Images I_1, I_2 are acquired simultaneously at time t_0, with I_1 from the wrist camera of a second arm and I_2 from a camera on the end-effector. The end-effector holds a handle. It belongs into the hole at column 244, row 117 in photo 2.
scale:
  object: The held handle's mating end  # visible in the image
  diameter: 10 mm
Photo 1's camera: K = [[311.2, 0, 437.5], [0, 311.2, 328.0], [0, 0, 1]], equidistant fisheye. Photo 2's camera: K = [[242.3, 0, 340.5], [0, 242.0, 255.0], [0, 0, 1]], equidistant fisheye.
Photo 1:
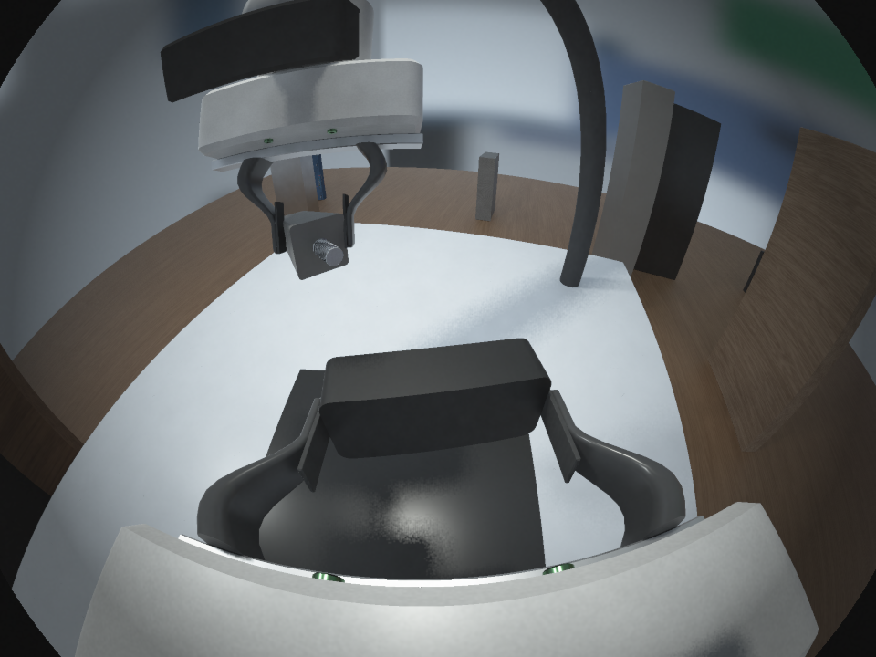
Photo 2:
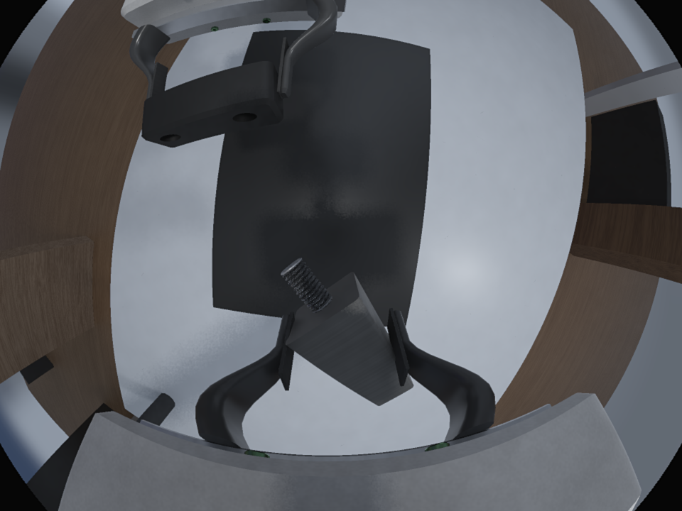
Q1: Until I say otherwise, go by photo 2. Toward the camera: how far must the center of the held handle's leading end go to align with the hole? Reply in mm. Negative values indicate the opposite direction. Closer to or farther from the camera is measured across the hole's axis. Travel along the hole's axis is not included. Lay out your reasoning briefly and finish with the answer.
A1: Photo 2: leading end at (290, 265), hole at (244, 117)
Photo 1: leading end at (334, 257), hole at (375, 376)
Let g be the gap along the axis, d the offset away from photo 2's camera, and s the offset to the right in photo 2
s ≈ 13.2 mm
In photo 2 it looks 51.1 mm out along the axis: 0.93 g + 0.37 d - 0.02 s = 51.1
In photo 1 it looks 57.1 mm out along the axis: 0.71 g - 0.65 d - 0.27 s = 57.1
Solving: g = 64.4 mm, d = -23.0 mm
Answer: -23.0
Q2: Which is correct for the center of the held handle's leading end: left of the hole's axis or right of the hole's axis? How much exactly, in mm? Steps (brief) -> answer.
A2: Leading end at (290, 265), hole at (244, 117)
Gap along the axis ≈ 64.6 mm
Pushed straight in, it lands at (277, 93)
Its miss has a component of 32.3 px right
Scale that way ≈ 2.44 px/mm
Offset = 32.3 / 2.44 = 13.2 mm
Answer: right, 13.2 mm
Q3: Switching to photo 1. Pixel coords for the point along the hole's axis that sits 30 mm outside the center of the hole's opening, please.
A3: (375, 325)
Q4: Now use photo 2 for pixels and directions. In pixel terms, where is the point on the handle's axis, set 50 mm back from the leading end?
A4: (367, 357)
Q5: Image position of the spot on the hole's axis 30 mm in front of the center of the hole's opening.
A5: (247, 181)
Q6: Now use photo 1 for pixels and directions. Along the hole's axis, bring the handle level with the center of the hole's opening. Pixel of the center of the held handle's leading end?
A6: (309, 339)
